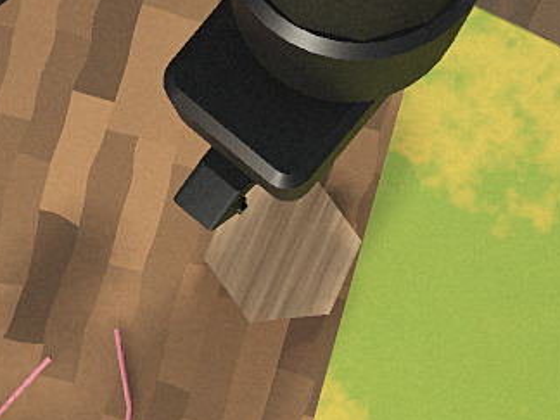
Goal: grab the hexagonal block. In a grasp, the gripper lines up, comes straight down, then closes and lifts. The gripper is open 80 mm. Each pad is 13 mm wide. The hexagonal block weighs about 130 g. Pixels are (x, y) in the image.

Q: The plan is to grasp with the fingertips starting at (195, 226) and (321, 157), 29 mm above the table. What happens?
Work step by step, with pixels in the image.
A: Way in: clear.
The fingers overlap it by 15 mm from their tips.
They meet a corner or a slope.
That's too steep for friction to hold.
Answer: It slips out as the fingers close.
